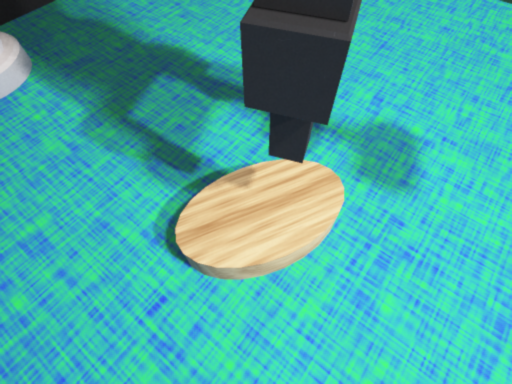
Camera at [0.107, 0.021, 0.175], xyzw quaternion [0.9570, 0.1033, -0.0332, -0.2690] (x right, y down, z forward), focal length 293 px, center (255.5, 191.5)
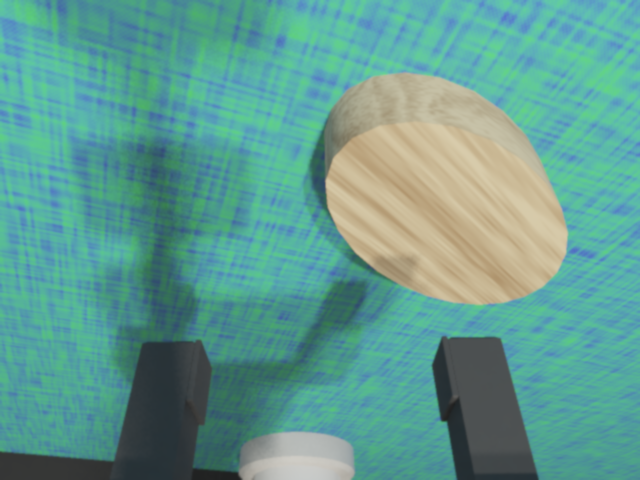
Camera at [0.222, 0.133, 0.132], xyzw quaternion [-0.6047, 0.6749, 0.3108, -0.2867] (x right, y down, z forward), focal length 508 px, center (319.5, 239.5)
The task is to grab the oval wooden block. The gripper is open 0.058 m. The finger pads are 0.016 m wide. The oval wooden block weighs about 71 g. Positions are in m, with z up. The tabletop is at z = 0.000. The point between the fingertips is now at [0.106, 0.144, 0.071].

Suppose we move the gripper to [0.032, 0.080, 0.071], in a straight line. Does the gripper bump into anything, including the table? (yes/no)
no

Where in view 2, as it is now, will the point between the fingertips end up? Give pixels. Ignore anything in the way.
[522, 439]

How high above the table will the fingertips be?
0.071 m
